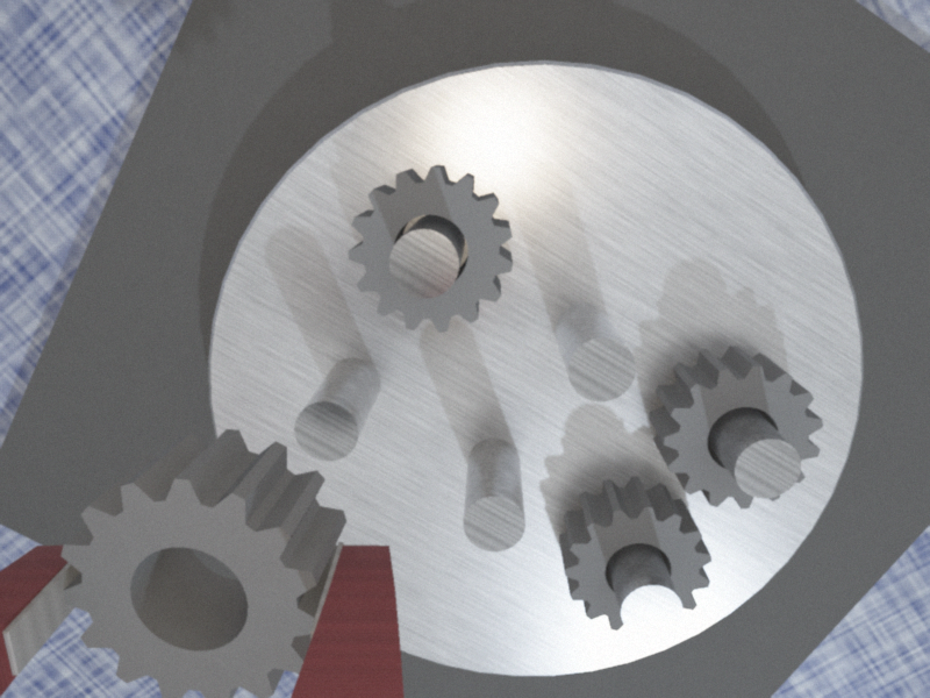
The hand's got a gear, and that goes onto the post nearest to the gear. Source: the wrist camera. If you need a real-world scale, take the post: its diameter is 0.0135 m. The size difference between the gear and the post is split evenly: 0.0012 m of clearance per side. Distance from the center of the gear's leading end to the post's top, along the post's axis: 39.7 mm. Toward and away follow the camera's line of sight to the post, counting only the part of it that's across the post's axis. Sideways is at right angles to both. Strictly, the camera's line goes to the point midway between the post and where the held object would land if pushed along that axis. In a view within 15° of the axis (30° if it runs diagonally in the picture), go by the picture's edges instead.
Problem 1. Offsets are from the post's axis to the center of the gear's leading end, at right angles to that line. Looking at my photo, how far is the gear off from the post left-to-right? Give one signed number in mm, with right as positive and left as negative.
-4 mm
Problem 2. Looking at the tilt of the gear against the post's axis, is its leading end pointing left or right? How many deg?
Right, 2°
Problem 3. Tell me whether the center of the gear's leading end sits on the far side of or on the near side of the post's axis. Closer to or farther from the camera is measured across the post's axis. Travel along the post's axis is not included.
Far side
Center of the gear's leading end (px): (236, 535)
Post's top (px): (326, 431)
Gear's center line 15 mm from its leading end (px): (190, 597)
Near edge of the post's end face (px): (341, 406)
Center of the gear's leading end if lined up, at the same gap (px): (266, 536)
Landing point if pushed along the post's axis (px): (304, 431)
